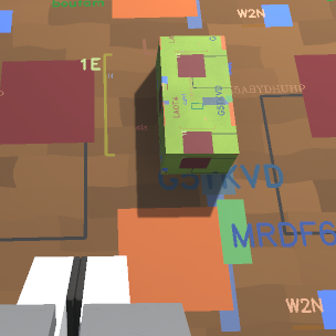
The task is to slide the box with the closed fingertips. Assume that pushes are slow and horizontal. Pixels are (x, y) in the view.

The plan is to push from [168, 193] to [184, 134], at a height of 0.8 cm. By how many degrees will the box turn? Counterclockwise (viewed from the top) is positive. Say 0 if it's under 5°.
0
